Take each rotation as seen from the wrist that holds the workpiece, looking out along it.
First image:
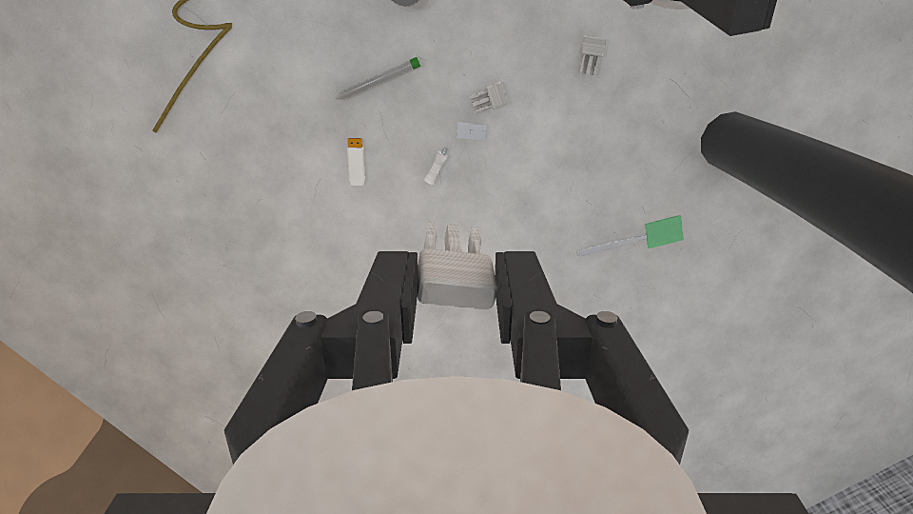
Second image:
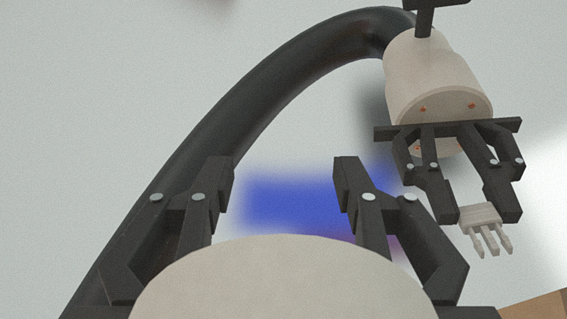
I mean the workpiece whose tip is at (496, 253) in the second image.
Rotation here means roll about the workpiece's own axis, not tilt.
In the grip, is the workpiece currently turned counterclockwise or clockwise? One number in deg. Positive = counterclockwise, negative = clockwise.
-10
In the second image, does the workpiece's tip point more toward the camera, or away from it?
toward
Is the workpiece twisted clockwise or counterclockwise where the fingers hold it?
clockwise
